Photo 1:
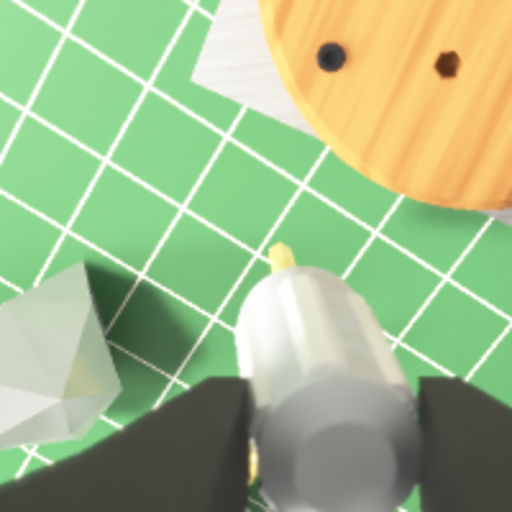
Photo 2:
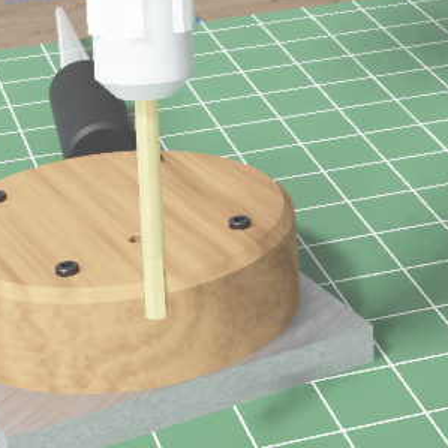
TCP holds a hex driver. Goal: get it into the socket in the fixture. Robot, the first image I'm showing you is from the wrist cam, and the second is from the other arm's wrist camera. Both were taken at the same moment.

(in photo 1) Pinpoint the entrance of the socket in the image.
(449, 65)
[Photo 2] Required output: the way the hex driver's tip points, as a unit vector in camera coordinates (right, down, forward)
[0.05, 1.00, 0.07]
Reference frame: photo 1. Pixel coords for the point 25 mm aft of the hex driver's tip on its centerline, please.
(293, 300)
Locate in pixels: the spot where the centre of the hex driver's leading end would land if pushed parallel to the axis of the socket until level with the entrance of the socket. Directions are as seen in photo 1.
(280, 249)
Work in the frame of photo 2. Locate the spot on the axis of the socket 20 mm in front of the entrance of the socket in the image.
(129, 127)
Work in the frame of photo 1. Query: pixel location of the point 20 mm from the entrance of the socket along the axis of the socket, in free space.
(464, 89)
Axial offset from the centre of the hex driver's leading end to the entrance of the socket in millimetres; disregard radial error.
2 mm
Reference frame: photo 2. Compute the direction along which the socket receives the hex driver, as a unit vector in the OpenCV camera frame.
[0.08, 0.98, 0.19]
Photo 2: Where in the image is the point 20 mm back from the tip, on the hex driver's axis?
(150, 186)
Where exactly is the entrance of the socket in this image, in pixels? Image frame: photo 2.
(139, 237)
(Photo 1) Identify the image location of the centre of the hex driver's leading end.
(279, 253)
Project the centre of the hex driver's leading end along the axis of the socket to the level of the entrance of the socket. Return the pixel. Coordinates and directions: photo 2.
(158, 329)
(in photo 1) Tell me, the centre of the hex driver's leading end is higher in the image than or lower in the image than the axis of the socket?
lower
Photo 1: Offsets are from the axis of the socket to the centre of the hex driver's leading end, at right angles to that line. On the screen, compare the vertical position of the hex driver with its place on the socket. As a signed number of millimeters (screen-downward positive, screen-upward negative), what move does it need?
-26 mm
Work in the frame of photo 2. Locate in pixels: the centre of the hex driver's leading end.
(157, 316)
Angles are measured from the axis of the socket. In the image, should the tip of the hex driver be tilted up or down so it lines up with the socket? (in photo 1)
up
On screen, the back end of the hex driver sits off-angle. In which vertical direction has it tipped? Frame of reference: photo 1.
Up
